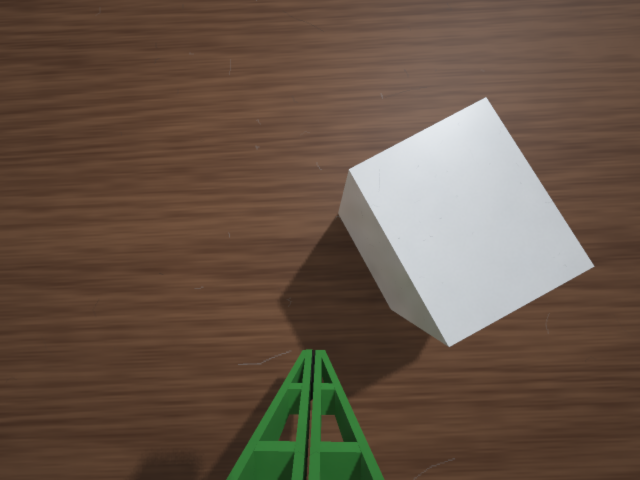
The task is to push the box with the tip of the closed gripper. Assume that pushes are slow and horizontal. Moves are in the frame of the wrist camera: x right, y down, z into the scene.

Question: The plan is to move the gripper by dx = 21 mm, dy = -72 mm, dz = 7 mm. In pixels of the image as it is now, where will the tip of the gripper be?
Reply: [360, 192]

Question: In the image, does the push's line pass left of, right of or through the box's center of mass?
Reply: Left of it

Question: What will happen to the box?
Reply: It slides, and turns clockwise by about 20° (seen from above).

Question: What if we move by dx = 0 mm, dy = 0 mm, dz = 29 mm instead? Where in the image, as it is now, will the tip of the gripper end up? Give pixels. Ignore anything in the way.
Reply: [315, 334]
